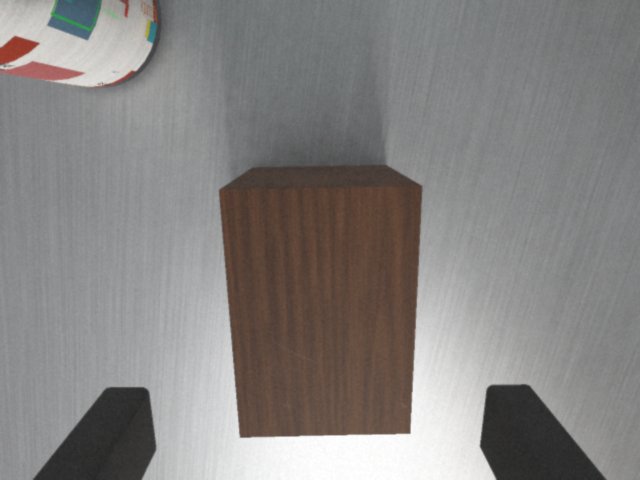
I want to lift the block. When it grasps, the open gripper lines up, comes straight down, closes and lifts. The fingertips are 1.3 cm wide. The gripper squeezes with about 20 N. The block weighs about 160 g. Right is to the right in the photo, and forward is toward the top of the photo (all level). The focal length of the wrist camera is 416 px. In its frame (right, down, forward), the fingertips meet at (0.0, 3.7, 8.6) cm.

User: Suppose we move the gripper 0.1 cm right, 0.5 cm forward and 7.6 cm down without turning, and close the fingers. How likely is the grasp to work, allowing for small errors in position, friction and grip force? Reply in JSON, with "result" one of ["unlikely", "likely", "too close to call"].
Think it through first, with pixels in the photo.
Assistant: Open fingertips: (229, 271) and (408, 270)
Their height above the table: 2.5 cm
Way in: clear.
The fingers overlap it by 3.7 cm from their tips.
Width at the pads: 5.4 cm
Once gripped, the pads press on it head-on.
Weight: about 160 g
Center of mass: (321, 284), 0.4 cm horizontally from the middle of where it's gripped
The pads can hold that.
Answer: {"result": "likely"}
